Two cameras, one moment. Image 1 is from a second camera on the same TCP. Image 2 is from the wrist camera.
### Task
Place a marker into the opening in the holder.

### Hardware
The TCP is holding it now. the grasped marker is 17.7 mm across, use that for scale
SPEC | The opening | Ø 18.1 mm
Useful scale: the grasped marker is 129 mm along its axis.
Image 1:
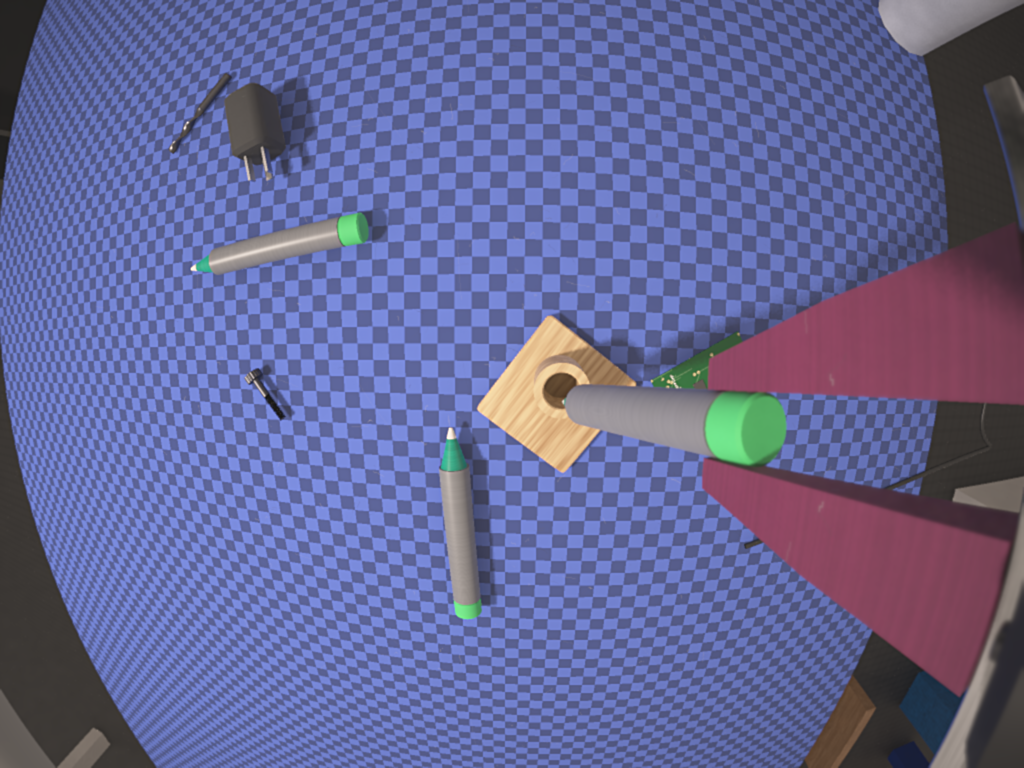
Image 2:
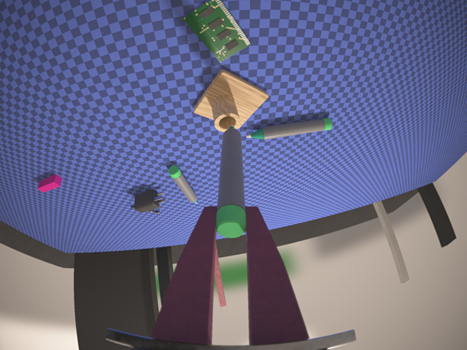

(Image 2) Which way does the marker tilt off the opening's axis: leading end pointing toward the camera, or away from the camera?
Away
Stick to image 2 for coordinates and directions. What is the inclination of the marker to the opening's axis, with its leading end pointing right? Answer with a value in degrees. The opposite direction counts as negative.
7
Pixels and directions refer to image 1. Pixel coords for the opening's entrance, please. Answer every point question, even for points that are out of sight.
[562, 391]
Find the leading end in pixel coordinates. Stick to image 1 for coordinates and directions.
[564, 401]
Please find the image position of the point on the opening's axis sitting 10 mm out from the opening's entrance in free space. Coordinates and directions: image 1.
[563, 395]
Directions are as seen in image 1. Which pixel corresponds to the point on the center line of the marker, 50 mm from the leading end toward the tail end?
[613, 408]
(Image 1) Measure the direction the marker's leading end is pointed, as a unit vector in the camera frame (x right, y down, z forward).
[-0.26, -0.02, 0.97]
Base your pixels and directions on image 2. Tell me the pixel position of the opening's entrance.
[227, 123]
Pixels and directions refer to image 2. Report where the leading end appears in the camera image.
[232, 125]
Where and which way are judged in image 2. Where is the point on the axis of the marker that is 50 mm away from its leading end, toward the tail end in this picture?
[231, 152]
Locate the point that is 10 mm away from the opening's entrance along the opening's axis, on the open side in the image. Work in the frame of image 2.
[229, 129]
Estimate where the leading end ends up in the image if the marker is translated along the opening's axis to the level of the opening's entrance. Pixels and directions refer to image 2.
[231, 121]
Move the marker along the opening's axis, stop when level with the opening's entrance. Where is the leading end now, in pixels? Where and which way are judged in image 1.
[563, 399]
